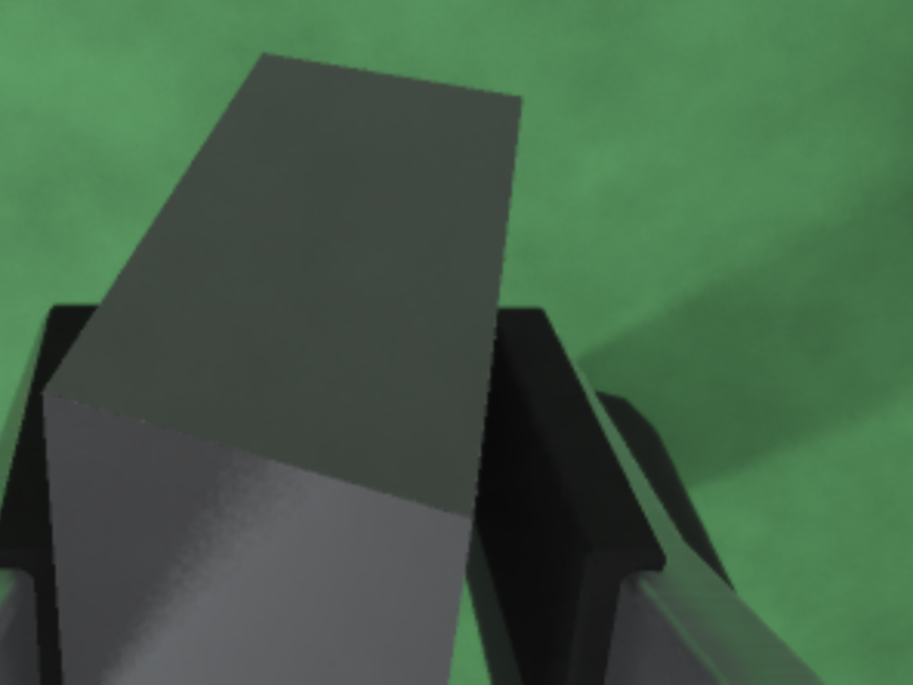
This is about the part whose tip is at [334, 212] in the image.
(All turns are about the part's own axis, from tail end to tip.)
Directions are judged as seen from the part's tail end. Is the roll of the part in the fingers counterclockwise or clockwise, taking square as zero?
counterclockwise
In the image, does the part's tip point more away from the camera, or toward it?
toward
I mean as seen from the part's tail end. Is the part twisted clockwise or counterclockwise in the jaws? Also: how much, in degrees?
19° counterclockwise
